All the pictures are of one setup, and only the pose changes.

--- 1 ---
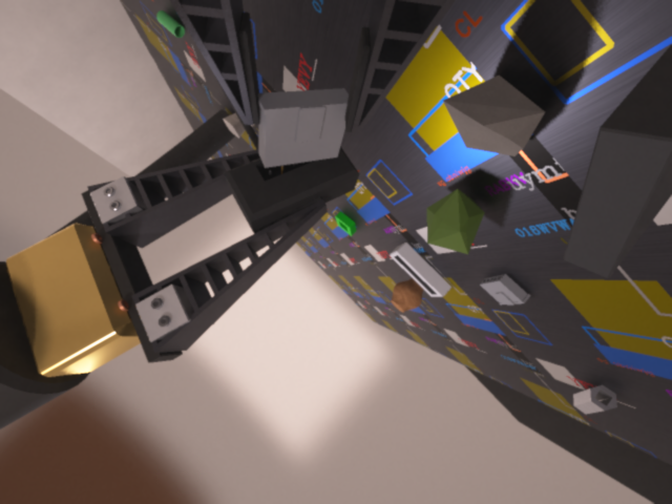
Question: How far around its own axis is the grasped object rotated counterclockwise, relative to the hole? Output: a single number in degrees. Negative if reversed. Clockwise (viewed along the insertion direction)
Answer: -8.7
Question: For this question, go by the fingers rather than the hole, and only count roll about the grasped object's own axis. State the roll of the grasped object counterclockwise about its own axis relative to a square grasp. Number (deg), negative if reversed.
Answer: 22.0
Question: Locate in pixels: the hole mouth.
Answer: (293, 159)
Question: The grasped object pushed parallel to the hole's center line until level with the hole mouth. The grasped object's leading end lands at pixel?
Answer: (299, 166)
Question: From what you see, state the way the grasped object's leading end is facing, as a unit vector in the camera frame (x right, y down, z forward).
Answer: [-0.21, 0.51, 0.83]

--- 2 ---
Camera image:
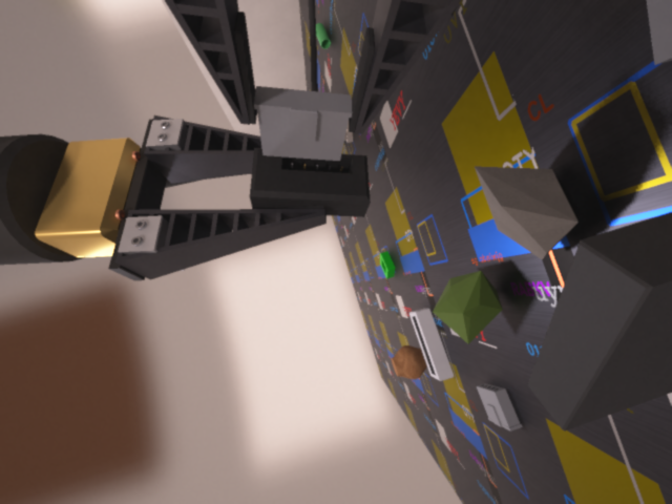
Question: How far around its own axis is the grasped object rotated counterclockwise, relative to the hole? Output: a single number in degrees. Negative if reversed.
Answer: -0.5
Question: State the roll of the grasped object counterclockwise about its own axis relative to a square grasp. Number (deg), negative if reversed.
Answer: 0.0
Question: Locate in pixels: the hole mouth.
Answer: (317, 163)
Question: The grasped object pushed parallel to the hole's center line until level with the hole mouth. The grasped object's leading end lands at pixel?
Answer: (301, 167)
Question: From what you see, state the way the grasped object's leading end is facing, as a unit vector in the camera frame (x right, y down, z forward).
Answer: [-0.12, 0.38, 0.92]

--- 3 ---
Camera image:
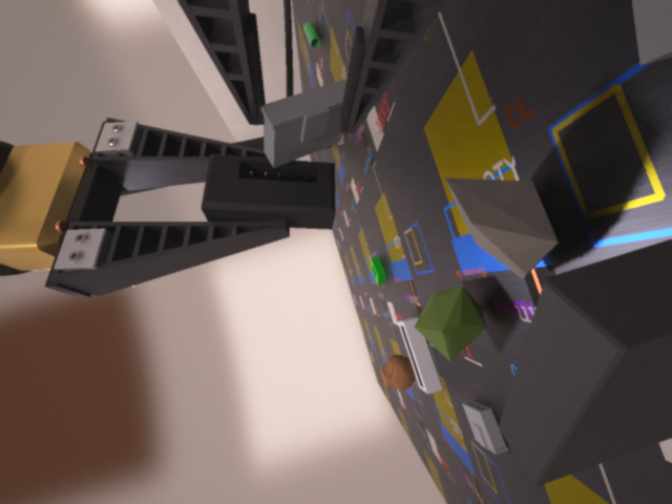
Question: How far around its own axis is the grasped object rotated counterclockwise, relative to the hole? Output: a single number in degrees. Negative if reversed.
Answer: 30.9
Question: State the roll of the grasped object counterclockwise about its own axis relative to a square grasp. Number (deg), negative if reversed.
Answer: 30.8
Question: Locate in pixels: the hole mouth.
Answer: (278, 171)
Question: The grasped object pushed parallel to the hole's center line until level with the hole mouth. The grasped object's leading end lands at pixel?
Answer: (302, 154)
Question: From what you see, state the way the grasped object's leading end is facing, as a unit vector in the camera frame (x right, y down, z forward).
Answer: [-0.20, 0.30, 0.93]

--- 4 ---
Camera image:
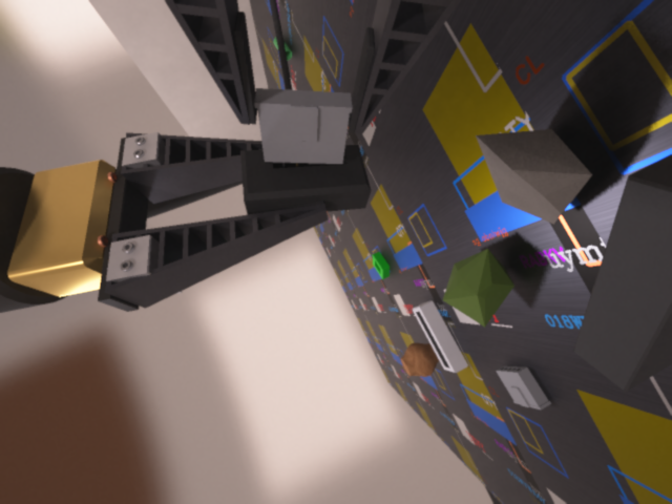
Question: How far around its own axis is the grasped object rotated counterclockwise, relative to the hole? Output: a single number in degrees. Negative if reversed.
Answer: -7.6
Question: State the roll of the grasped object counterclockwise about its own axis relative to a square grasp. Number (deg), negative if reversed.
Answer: 1.3
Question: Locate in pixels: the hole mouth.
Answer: (310, 158)
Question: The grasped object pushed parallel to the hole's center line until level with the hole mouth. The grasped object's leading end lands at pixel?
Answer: (303, 163)
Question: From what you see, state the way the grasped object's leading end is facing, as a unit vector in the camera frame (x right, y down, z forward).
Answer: [-0.09, 0.53, 0.85]

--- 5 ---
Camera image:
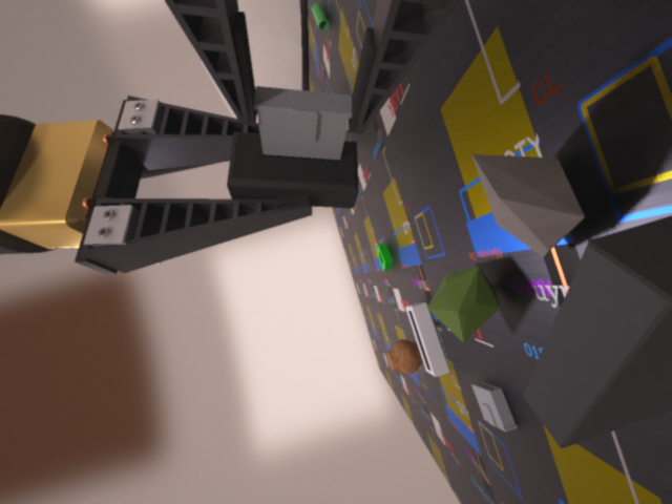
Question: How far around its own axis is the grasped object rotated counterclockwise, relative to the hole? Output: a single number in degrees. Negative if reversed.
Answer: 0.0
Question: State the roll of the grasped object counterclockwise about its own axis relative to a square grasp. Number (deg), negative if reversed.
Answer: 0.0
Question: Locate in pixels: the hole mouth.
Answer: (302, 149)
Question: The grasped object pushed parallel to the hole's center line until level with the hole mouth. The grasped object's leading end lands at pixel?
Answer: (302, 149)
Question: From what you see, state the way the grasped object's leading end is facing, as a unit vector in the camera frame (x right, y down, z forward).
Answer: [-0.12, 0.35, 0.93]
